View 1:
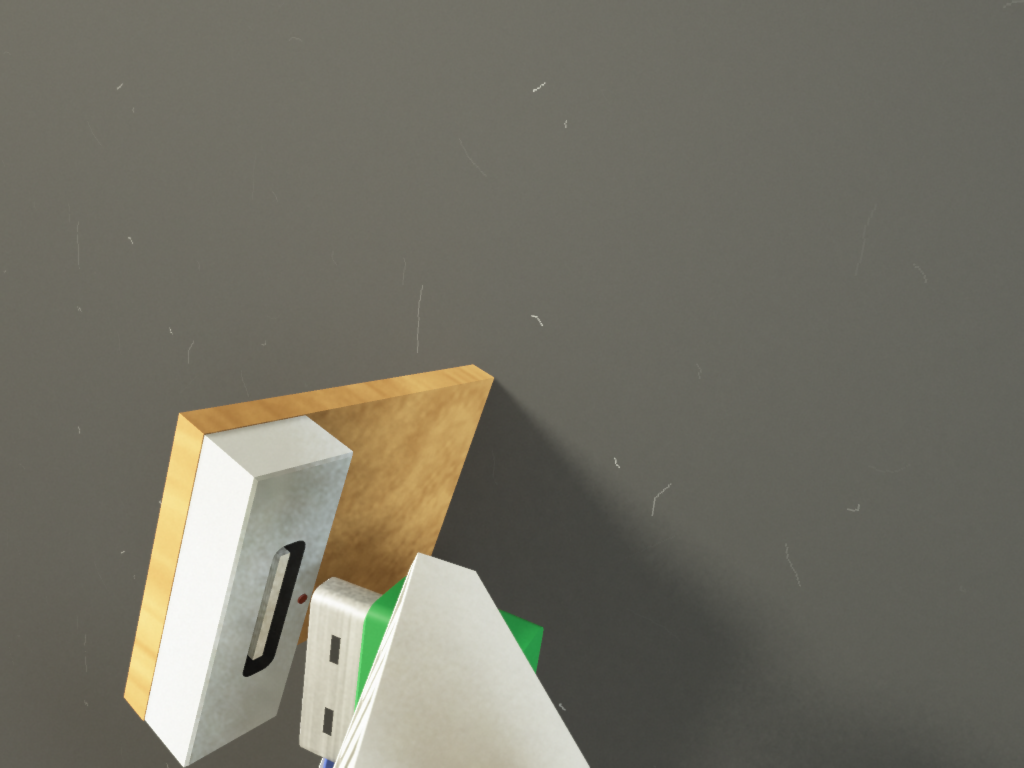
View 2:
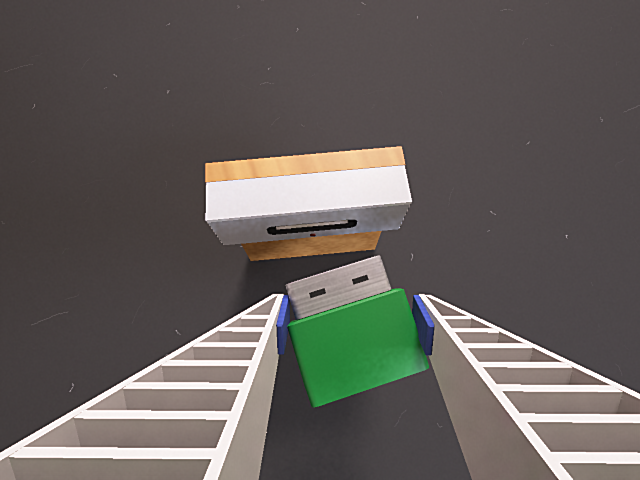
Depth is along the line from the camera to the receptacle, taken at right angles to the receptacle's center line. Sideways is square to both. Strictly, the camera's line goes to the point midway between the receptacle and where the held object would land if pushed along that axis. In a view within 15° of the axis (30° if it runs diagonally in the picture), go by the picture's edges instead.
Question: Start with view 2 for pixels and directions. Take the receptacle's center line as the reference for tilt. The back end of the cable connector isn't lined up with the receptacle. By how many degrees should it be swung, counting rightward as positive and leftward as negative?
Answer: -12°
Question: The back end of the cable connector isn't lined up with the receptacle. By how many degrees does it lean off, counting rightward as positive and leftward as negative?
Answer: +12°
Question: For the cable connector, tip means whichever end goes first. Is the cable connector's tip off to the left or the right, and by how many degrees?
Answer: The left, 12°
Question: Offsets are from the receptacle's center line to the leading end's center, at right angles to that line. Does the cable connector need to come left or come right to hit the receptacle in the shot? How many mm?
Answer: Left, 5 mm
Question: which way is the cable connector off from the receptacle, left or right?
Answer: right
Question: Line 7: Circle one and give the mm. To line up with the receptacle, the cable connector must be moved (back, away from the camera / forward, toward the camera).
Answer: Back, away from the camera, 5 mm
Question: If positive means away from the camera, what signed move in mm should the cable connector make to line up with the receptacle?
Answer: +5 mm
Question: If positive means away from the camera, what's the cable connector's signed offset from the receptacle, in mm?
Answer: -5 mm
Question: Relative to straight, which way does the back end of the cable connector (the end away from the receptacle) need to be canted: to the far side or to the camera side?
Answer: Camera side
